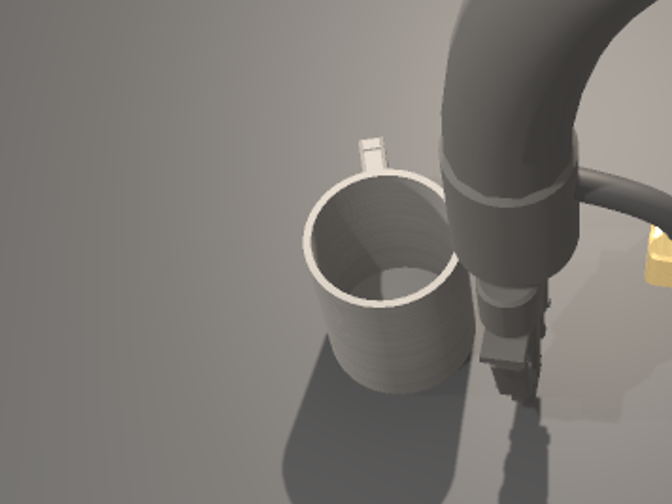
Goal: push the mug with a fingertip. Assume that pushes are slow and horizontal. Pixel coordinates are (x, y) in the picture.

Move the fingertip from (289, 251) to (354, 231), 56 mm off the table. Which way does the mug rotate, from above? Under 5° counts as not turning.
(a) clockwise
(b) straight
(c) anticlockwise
a
